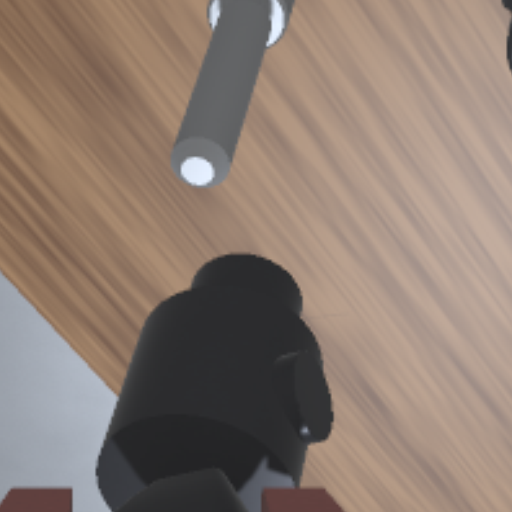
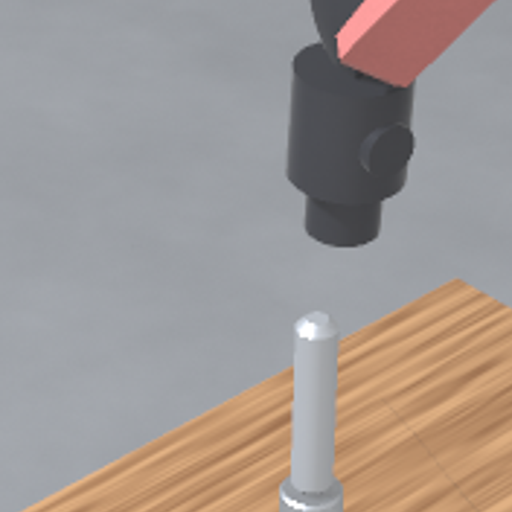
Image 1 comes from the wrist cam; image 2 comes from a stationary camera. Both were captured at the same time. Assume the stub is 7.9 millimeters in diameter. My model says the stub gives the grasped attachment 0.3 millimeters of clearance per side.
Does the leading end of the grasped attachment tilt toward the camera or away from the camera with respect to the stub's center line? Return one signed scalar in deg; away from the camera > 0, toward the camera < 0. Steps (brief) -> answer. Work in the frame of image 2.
If it were straight, the grasped attachment would be seen about 58° from end-on
It's seen about 58° from end-on
Its tail end leans 58 - 58 = 0°
So: 0
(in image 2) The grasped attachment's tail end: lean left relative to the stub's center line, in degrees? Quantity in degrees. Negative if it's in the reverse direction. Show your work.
Leading end at [342, 228]
20 mm back along its center line: [350, 126]
If it were straight, that would be at [346, 126]
The difference has a component of 3.9 px right
At about 5.97 px/mm, that's 3.9 / 5.97 = 0.7 mm
Its tail end leans asin(0.7 / 20) = 2° that way, so its leading end points left
So: -2
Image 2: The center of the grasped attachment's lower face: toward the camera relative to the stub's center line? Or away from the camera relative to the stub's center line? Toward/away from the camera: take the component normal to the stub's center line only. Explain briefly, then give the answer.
Image 2: leading end at [342, 228], stub at [317, 318]
Image 1: leading end at [246, 297], stub at [197, 171]
Let g be the gap along the axis, d the offset away from image 2's camera, and s the offset to the right in image 2
s ≈ 3.7 mm
In image 2 it looks 15.4 mm out along the axis: 0.83 g + 0.56 d = 15.4
In image 1 it looks 9.9 mm across the axis (right is positive): -1.0 d - 0.1 s = 9.9
Solving: g = 25.5 mm, d = -10.3 mm
So: Toward
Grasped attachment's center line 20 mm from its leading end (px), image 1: [214, 414]
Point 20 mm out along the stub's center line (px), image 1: [165, 269]
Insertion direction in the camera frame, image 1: [0.22, -0.72, 0.65]
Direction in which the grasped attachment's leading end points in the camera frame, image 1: [0.22, -0.70, 0.68]
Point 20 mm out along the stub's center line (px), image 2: [320, 223]
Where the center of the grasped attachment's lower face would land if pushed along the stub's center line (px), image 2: [337, 352]
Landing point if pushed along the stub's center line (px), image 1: [280, 166]
